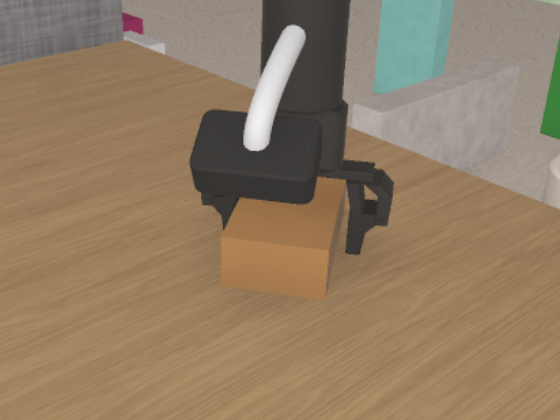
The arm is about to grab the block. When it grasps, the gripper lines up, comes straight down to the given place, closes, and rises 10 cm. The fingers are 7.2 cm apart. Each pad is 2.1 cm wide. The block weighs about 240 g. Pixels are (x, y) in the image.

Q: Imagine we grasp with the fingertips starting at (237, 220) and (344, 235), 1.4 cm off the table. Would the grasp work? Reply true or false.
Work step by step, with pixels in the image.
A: Way in: clear.
The fingers overlap it by 2.1 cm from their tips.
Width at the pads: 6.4 cm
Once gripped, the pads press on it head-on.
Weight: about 240 g
Center of mass: (288, 222), 0.1 cm horizontally from the middle of where it's gripped
The pads can hold that.
Answer: true
